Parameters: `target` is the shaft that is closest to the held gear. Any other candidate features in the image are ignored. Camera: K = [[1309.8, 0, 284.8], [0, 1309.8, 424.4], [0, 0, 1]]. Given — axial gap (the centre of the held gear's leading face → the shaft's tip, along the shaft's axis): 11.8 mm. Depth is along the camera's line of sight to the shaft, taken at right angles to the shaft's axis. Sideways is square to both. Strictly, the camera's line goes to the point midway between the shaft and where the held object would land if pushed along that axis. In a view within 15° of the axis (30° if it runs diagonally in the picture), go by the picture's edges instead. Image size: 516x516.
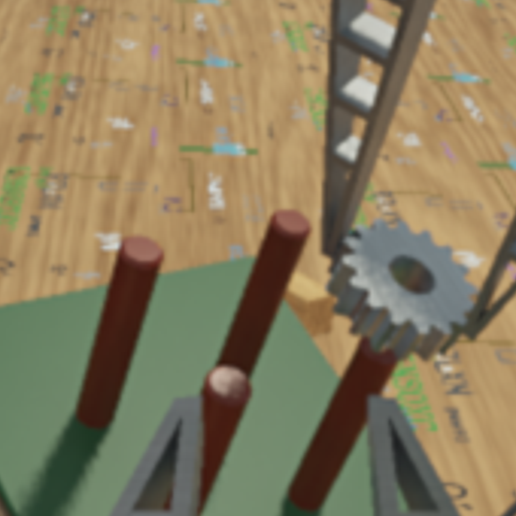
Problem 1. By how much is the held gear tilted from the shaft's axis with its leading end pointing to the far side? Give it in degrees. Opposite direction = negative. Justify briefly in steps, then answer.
If it were straight, the held gear would be seen about 50° from end-on
It's seen about 50° from end-on
Its back end leans 50 - 50 = 0°
So: 0
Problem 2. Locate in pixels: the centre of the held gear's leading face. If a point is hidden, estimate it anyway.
(392, 303)
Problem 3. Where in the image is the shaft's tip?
(383, 343)
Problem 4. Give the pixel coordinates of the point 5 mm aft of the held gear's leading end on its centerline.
(404, 286)
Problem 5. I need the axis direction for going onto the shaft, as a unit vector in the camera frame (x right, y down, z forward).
[-0.29, 0.62, 0.73]
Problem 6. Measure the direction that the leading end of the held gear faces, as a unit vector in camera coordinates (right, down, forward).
[-0.38, 0.57, 0.73]
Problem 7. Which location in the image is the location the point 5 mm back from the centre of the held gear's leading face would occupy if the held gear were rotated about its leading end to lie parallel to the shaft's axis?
(401, 285)
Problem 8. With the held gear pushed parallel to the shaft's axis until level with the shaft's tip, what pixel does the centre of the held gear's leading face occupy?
(371, 346)
